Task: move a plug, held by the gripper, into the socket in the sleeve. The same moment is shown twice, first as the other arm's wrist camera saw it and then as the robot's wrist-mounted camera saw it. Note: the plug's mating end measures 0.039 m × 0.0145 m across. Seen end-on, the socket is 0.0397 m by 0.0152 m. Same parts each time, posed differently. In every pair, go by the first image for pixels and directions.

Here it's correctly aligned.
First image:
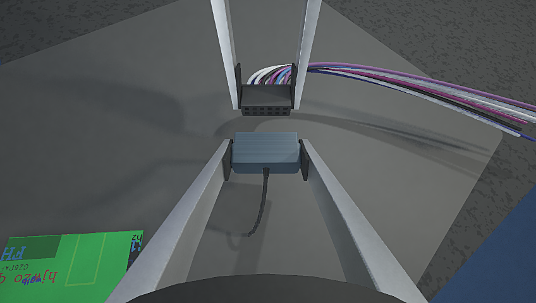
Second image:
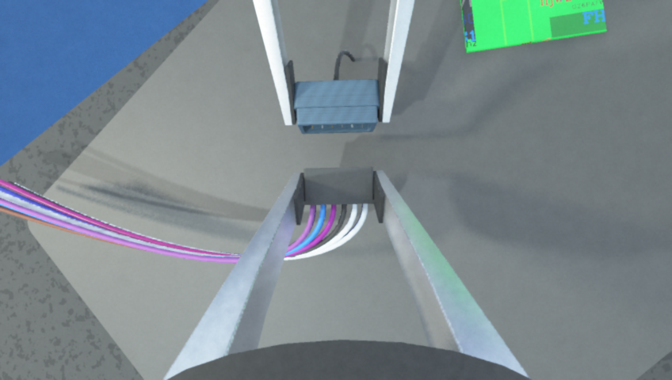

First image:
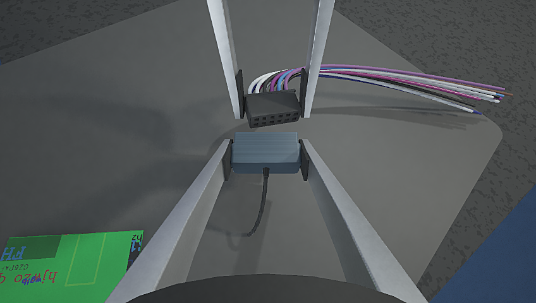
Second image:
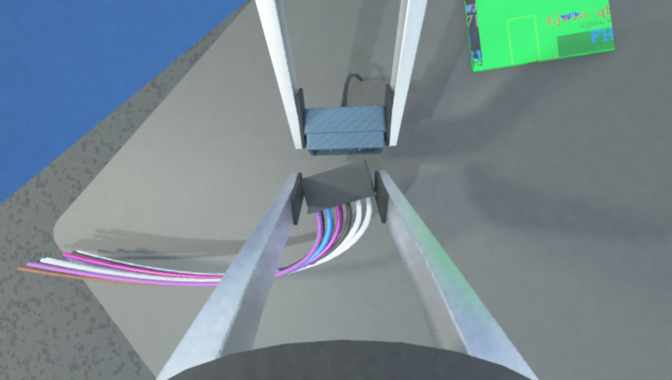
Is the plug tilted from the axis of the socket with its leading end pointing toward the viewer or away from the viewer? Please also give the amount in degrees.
toward, 3°
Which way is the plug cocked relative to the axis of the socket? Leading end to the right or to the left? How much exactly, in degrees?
right, 15°
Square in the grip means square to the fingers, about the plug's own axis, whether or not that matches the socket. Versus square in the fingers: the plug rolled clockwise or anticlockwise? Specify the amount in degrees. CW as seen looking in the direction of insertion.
anticlockwise, 9°
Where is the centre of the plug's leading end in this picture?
[275, 119]
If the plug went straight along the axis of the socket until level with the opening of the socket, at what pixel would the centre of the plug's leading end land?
[276, 133]

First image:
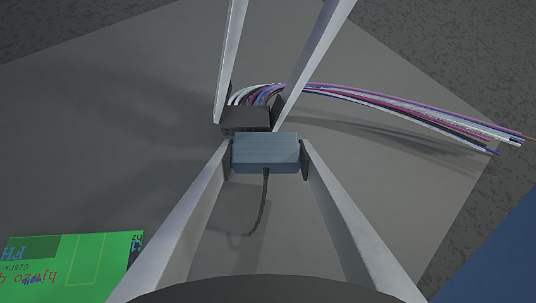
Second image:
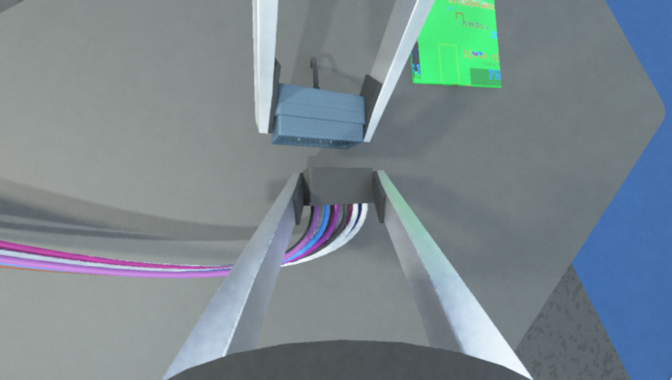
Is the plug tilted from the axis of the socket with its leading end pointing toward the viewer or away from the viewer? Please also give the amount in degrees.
0°
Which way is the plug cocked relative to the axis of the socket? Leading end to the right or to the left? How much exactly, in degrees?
right, 1°
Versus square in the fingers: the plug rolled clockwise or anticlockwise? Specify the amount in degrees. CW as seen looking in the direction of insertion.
clockwise, 23°
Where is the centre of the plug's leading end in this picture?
[245, 131]
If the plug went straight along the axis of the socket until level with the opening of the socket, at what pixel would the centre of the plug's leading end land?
[245, 144]

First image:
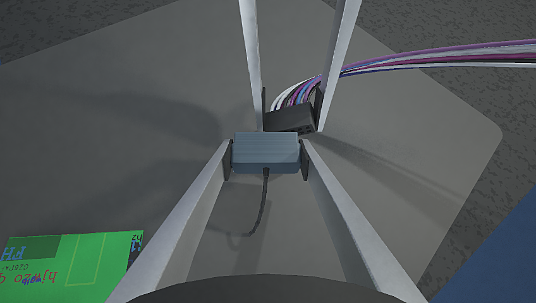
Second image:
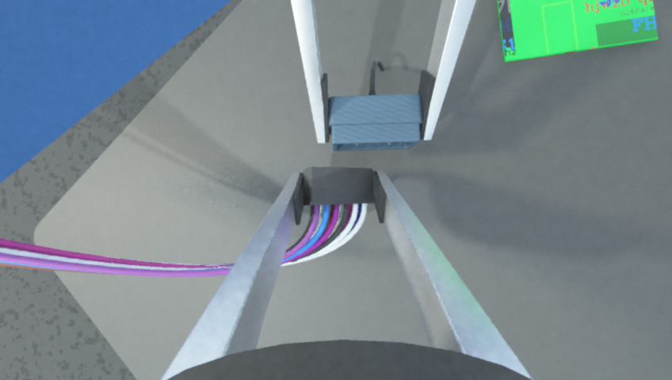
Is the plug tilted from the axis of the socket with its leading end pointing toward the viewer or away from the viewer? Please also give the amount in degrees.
0°
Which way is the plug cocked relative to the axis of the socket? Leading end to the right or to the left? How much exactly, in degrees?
right, 1°
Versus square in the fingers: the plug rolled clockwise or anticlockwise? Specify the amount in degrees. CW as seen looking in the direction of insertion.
clockwise, 24°
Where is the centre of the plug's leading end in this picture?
[290, 133]
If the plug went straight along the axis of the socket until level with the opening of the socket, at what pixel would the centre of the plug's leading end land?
[290, 144]

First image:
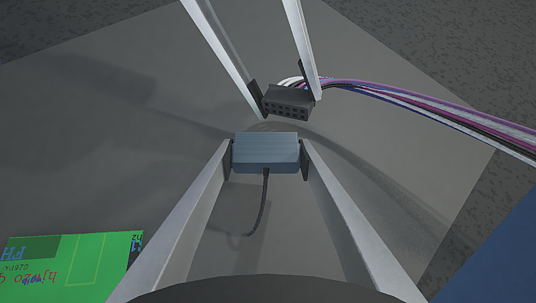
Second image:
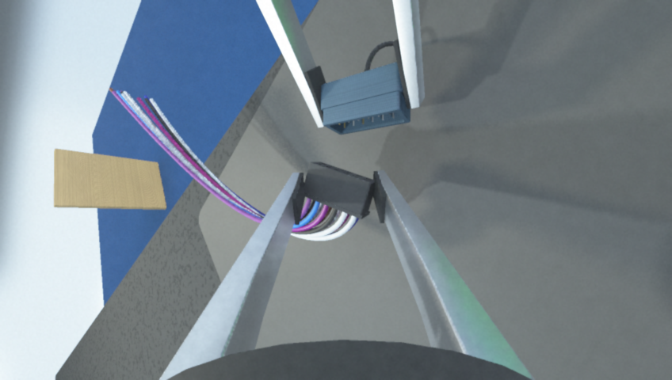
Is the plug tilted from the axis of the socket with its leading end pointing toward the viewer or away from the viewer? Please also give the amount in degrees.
toward, 10°
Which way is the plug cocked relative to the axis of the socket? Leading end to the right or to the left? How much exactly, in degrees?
left, 22°
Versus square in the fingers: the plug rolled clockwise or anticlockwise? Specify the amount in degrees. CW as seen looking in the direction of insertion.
anticlockwise, 25°
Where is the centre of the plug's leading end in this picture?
[284, 110]
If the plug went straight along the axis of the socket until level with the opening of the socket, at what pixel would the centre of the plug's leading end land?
[285, 138]

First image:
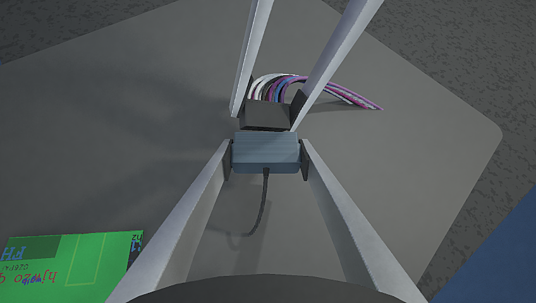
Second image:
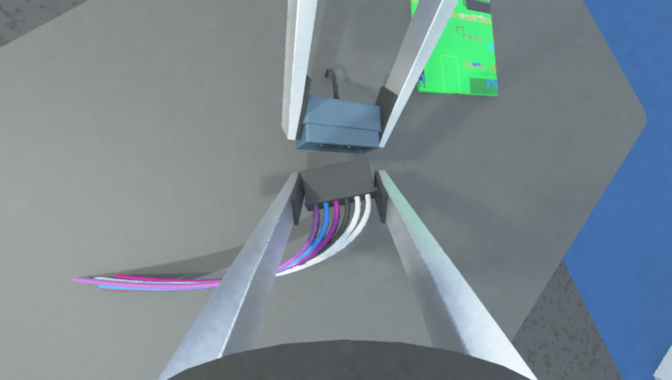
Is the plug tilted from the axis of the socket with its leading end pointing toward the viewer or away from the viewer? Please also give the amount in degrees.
away, 18°
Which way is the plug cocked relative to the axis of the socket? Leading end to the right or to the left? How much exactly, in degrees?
right, 3°
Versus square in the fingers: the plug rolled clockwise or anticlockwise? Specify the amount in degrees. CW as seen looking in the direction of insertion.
anticlockwise, 1°
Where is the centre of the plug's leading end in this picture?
[265, 129]
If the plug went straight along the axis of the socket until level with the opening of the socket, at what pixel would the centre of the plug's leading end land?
[265, 141]
